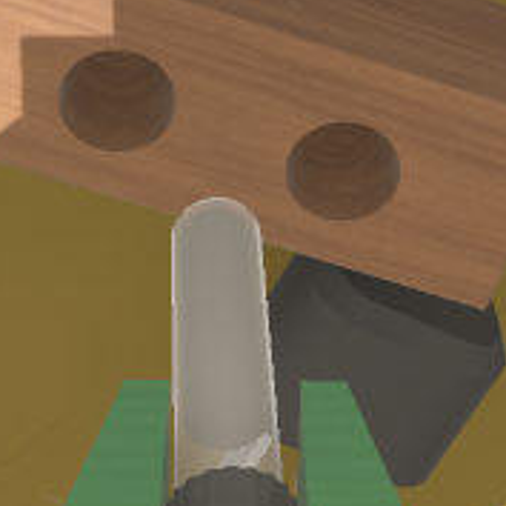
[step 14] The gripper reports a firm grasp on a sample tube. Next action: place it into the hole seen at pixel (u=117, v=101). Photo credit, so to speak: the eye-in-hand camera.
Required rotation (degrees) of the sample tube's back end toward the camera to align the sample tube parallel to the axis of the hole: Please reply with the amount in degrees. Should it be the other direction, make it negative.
1.1
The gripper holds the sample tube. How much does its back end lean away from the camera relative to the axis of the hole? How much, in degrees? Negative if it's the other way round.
1.1
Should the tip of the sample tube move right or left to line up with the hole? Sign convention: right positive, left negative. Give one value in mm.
-11.1
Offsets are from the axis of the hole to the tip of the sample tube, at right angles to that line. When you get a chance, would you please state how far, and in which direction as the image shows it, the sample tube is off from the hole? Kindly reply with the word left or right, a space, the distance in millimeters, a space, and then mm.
right 11.1 mm
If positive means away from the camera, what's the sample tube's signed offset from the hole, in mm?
+3.8 mm
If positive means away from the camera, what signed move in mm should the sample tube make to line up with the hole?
-3.8 mm
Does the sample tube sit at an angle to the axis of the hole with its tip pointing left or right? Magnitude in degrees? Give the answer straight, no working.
Left, 3.2 deg
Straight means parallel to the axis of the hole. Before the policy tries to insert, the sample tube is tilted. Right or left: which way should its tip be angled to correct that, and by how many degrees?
Right, 3.2 degrees
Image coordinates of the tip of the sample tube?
[215, 230]
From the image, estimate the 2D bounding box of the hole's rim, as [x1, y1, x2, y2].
[58, 49, 176, 151]
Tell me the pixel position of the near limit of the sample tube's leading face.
[219, 197]
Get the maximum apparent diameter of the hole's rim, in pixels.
118 px
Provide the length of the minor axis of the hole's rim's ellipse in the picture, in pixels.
101 px
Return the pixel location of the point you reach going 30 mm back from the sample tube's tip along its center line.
[228, 469]
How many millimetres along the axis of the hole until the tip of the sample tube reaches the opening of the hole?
15.5 mm
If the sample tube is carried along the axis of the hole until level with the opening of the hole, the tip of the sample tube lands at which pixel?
[218, 139]
